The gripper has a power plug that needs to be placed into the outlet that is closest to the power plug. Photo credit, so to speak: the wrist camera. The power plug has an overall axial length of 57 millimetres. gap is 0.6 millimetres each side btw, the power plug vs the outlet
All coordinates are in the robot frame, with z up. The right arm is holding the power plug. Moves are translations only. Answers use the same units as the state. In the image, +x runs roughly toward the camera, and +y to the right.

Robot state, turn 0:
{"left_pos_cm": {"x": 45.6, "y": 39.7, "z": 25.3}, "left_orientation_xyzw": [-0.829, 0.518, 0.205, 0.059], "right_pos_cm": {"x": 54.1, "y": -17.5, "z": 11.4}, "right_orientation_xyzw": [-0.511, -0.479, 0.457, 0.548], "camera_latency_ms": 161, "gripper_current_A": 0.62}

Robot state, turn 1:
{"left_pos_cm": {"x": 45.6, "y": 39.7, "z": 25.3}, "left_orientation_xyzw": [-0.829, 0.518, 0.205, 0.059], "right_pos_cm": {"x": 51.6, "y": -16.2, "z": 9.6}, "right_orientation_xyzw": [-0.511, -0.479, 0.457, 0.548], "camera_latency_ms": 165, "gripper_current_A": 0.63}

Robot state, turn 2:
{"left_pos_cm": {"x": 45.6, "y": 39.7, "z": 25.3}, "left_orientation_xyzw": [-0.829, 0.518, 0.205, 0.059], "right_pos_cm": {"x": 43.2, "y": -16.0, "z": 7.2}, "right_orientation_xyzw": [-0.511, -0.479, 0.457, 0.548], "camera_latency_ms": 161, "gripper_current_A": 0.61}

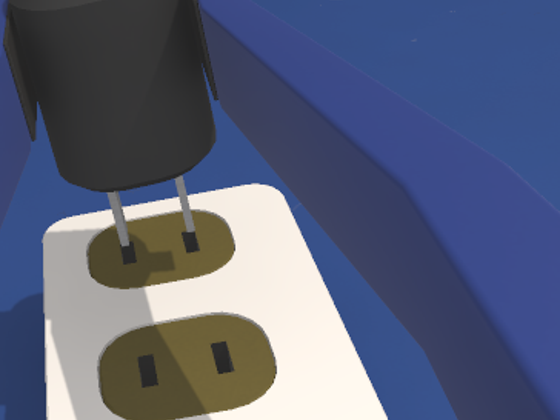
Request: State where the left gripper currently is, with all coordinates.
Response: {"x": 45.6, "y": 39.7, "z": 25.3}
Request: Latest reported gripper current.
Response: 0.61 A
